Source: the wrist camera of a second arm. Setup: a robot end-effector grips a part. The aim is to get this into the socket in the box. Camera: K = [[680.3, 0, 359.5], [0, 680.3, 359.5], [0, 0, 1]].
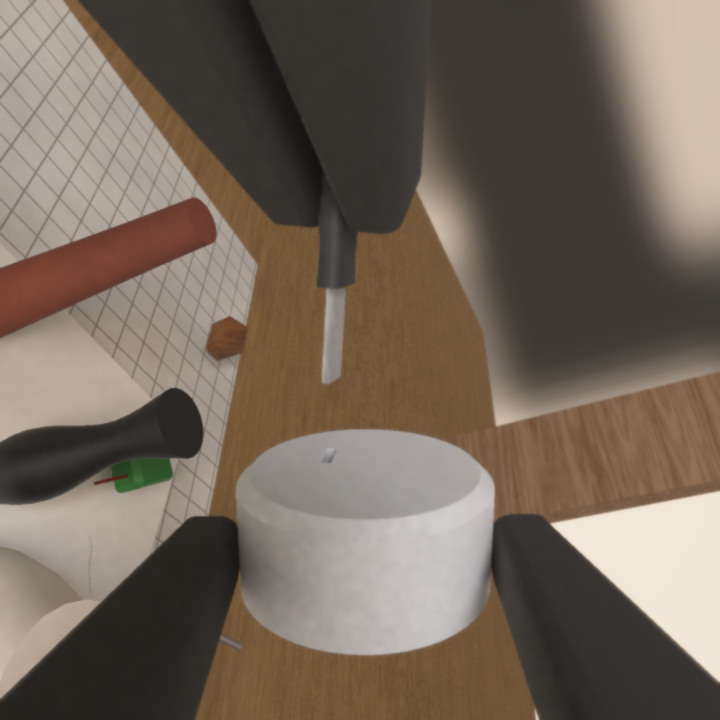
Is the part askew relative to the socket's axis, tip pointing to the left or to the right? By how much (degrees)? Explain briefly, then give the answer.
Tip at (331, 379)
20 mm back along its center line: (339, 220)
If it were straight, that would be at (328, 219)
The difference has a component of 10.8 px to the right
At about 8.26 px/mm, that's 10.8 / 8.26 = 1.3 mm
Its rear end leans asin(1.3 / 20) = 4° that way, so its tip points to the left
Final answer: left, 4°
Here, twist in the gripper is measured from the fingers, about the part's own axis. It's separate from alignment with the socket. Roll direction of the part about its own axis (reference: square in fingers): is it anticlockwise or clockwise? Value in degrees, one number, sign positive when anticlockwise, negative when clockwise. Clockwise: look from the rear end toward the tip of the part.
9
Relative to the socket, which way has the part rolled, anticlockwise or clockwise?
clockwise
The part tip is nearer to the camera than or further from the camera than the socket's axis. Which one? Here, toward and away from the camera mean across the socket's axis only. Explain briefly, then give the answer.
Tip at (331, 379), socket at (328, 455)
Gap along the axis ≈ 12.5 mm
Pushed straight in, it lands at (332, 470)
Its miss has a component of 14.9 px nearer to the camera
Scale that way ≈ 2.78 px/mm
Offset = 14.9 / 2.78 = 5.4 mm
Final answer: nearer
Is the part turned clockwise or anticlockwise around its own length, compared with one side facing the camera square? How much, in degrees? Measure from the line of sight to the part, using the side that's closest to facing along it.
clockwise, 18°
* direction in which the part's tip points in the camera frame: [-0.06, 0.97, 0.23]
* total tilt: 4°
